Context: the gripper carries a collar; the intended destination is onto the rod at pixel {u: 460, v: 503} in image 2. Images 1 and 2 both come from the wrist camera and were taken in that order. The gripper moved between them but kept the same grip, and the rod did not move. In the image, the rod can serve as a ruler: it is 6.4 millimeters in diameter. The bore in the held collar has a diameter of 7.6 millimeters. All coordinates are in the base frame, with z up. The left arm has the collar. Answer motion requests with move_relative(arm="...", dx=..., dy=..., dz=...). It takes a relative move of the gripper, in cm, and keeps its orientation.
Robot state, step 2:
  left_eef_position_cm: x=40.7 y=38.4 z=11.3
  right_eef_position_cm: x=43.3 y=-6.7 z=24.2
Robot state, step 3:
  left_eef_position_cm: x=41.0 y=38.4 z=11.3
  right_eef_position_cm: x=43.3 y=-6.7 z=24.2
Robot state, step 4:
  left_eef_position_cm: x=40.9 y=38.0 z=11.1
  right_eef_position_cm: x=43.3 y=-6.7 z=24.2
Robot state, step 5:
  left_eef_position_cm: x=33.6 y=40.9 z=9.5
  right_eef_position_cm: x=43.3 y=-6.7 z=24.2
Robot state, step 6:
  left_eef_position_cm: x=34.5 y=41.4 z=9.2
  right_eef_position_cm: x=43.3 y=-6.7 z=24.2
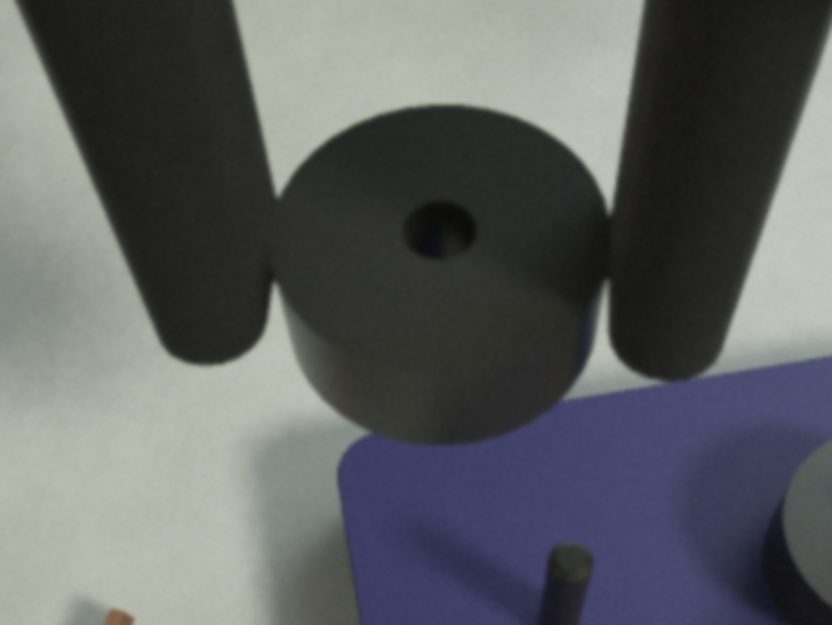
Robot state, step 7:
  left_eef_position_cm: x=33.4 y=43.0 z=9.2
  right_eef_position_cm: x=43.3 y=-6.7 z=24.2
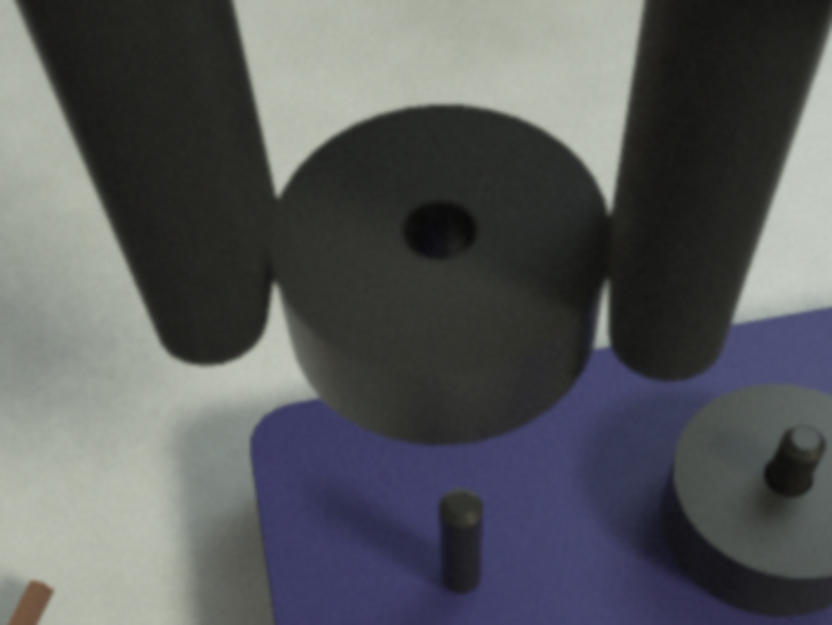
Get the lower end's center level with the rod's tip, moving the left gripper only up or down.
move_relative(arm="left", dx=0.0, dy=0.0, dz=-3.9)
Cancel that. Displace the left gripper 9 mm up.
move_relative(arm="left", dx=0.0, dy=0.0, dz=0.9)
